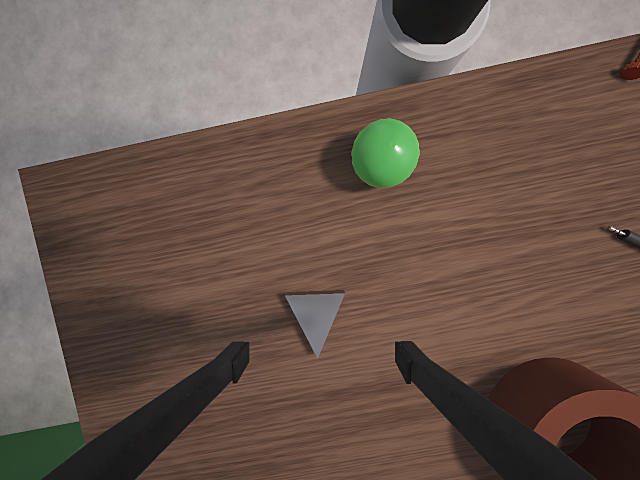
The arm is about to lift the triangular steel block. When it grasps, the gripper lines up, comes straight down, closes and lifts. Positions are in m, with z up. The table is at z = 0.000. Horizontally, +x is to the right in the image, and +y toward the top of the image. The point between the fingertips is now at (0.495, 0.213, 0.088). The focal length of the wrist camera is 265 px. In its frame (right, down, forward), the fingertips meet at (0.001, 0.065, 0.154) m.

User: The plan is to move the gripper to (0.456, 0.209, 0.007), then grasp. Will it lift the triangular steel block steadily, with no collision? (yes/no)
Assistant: no

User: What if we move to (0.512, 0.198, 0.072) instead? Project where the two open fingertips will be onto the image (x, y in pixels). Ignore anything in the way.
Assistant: (283, 362) and (414, 362)

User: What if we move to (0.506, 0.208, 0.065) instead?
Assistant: (275, 342) and (402, 342)

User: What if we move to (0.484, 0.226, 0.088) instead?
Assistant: (231, 329) and (376, 329)

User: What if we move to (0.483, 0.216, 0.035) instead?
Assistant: (253, 315) and (361, 315)

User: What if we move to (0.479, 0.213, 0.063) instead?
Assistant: (236, 334) and (360, 333)

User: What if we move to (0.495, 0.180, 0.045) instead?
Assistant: (266, 367) and (378, 367)

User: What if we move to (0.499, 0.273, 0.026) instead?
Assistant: (275, 242) and (380, 241)

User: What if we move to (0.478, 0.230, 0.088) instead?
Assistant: (220, 322) and (364, 321)
